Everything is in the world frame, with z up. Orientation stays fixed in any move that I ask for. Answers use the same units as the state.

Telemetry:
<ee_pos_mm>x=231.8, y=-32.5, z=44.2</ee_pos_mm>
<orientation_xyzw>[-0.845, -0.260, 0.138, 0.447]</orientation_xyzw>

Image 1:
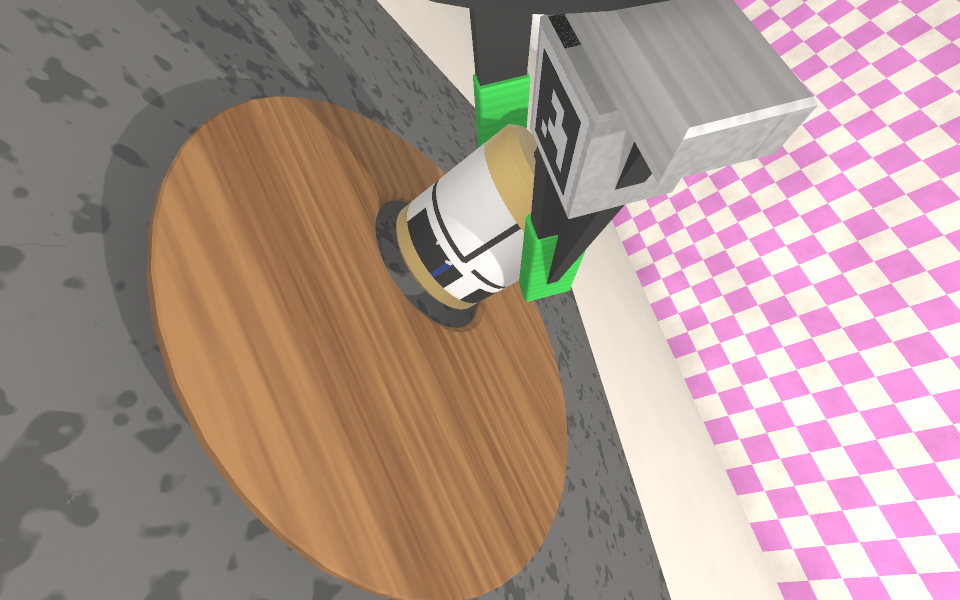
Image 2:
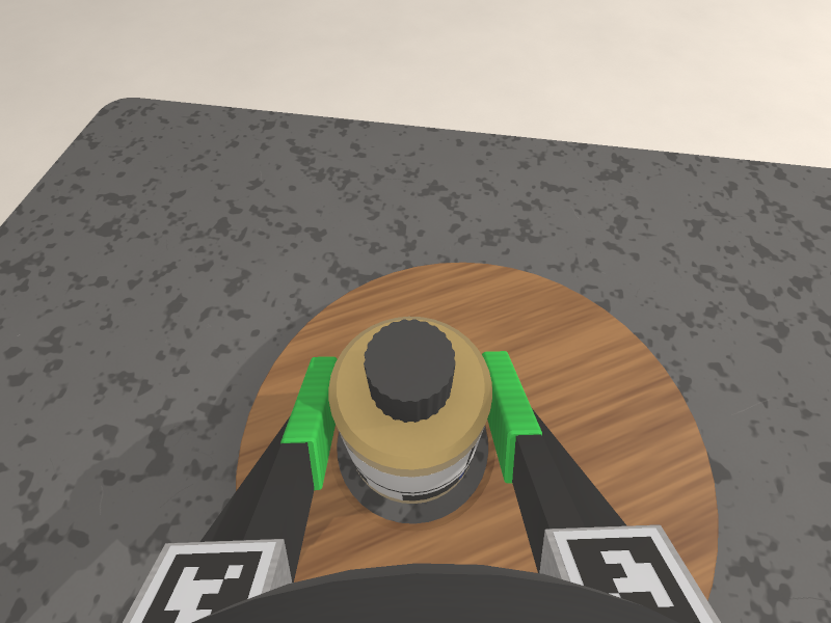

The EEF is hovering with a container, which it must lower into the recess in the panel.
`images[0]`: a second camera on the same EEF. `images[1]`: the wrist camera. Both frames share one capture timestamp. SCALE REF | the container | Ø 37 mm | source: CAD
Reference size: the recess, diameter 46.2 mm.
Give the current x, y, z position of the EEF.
x=231.8, y=-32.5, z=44.2
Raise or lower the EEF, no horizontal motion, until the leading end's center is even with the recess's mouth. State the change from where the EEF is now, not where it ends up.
x=0.0, y=0.0, z=-0.2
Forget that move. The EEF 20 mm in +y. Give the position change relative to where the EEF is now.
x=0.0, y=20.0, z=0.0
